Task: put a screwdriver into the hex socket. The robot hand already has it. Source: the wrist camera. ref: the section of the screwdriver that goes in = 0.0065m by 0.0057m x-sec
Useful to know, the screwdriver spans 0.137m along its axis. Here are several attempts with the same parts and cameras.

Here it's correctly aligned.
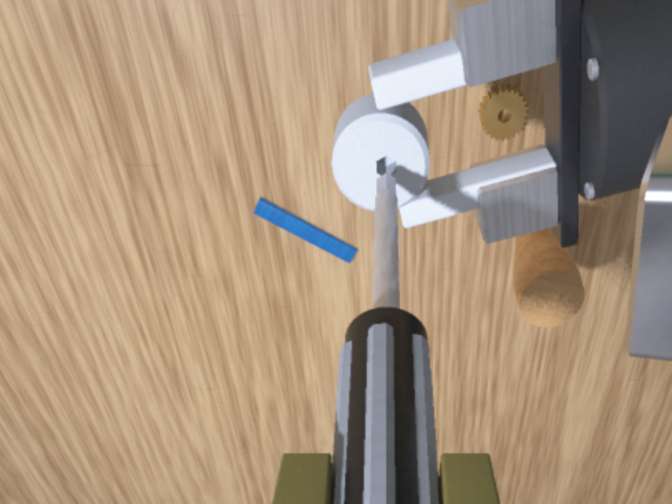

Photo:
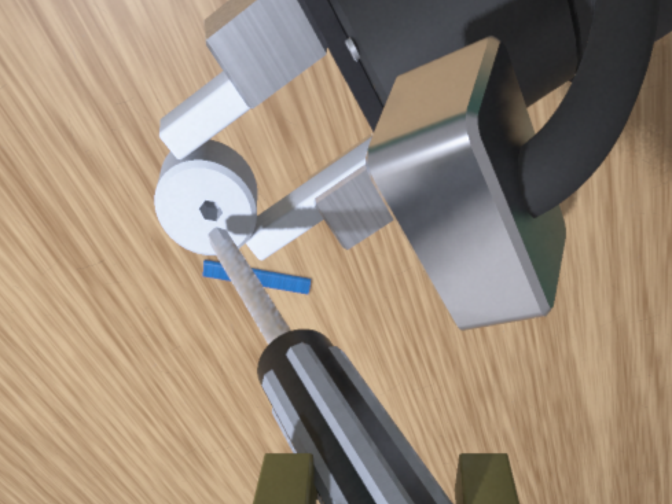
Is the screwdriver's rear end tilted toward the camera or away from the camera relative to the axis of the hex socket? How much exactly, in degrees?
10° toward
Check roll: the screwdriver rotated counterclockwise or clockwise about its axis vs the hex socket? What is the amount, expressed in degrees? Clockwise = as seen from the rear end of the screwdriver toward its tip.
16° clockwise
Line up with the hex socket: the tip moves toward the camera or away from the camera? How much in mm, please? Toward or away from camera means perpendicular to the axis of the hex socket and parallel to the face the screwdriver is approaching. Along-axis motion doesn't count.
3.1 mm toward
